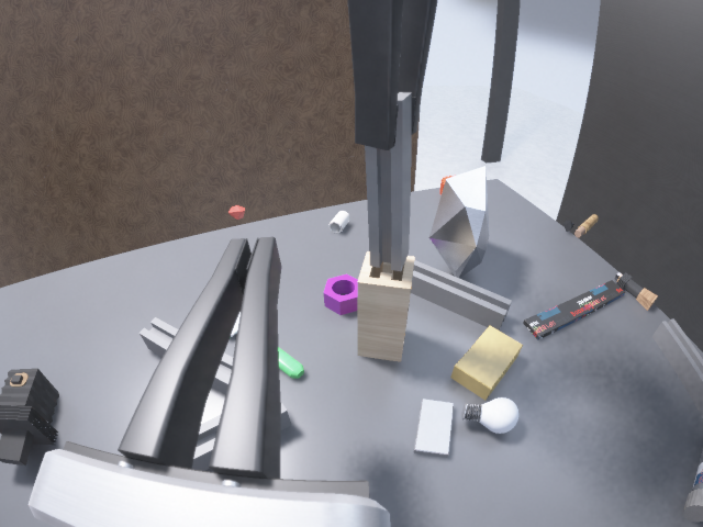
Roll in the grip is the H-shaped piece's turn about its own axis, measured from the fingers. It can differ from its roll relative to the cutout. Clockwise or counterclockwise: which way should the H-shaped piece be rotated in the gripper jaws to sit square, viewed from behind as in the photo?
Clockwise
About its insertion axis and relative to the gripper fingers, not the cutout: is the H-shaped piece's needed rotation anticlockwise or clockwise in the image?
clockwise
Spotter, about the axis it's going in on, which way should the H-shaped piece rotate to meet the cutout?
Counterclockwise
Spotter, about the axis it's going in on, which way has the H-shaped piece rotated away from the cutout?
Clockwise
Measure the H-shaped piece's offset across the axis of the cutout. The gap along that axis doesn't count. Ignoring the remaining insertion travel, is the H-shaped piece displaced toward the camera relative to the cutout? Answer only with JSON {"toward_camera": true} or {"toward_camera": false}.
{"toward_camera": false}
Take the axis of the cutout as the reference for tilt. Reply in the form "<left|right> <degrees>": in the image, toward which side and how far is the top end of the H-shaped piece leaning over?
left 3
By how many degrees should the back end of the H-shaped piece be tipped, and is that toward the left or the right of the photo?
3°, toward the right.
